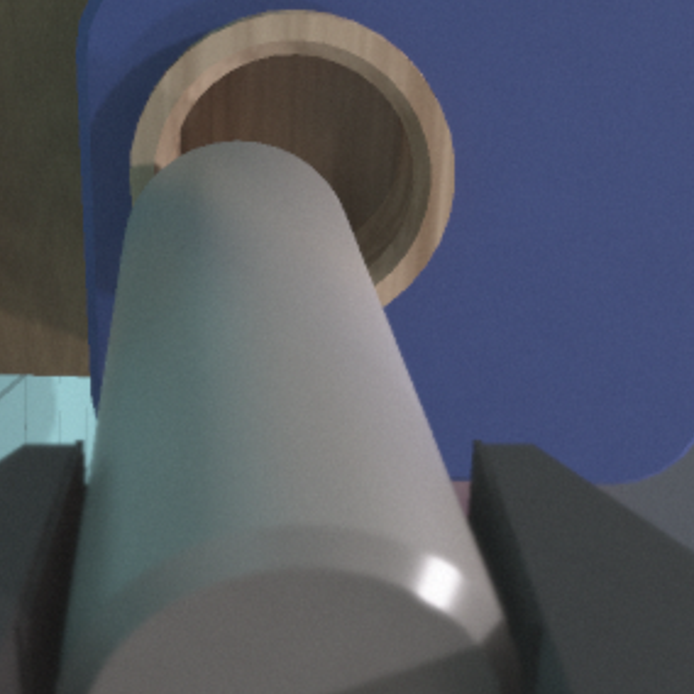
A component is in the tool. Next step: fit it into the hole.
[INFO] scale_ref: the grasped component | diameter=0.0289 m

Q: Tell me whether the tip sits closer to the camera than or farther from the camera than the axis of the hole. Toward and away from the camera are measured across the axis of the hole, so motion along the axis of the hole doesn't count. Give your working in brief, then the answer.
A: Tip at (237, 250), hole at (292, 183)
Gap along the axis ≈ 2.7 mm
Pushed straight in, it lands at (238, 243)
Its miss has a component of 61.9 px farther from the camera
Scale that way ≈ 7.56 px/mm
Offset = 61.9 / 7.56 = 8.2 mm
Answer: Farther
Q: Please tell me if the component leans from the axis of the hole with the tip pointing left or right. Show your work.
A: Tip at (237, 250)
50 mm back along its center line: (257, 425)
If it were straight, that would be at (220, 424)
The difference has a component of 36.7 px right
At about 10.95 px/mm, that's 36.7 / 10.95 = 3.4 mm
Its back end leans asin(3.4 / 50) = 4° that way, so its tip points left
Answer: Left
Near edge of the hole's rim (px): (298, 57)
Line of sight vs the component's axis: 19°
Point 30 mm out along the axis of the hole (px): (295, 260)
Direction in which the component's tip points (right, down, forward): [-0.07, -0.45, 0.89]
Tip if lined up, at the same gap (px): (292, 189)
